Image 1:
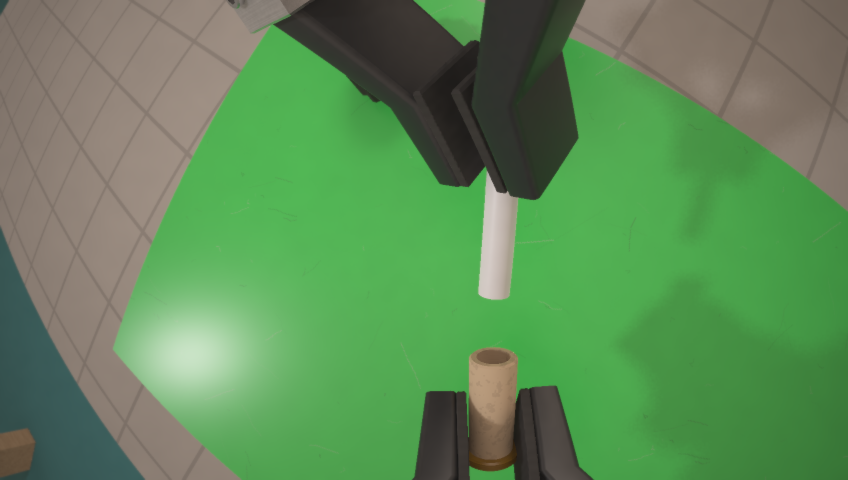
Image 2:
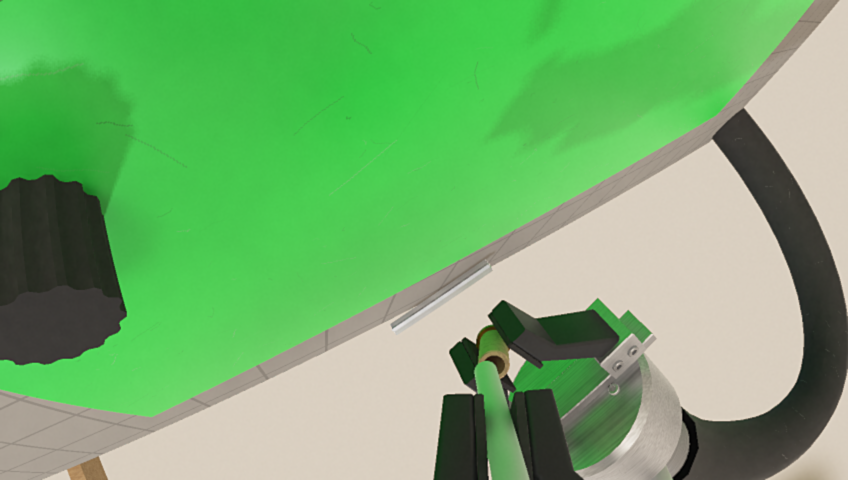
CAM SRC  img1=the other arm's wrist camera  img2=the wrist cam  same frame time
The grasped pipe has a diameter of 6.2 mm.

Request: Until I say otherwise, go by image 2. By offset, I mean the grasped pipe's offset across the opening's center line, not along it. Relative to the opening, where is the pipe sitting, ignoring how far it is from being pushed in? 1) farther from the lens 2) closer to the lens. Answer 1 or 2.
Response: 2
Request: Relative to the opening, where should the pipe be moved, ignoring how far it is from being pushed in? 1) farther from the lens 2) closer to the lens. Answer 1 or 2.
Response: 1
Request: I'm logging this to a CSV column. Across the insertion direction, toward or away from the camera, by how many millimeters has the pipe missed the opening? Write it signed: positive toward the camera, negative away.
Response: 2.8
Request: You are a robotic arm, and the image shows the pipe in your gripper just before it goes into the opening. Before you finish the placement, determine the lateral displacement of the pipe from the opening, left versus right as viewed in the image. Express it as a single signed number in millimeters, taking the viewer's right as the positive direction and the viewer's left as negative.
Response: -2.3 mm
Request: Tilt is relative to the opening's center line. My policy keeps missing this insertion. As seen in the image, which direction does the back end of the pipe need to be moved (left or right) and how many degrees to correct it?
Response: Left, 5.8 degrees
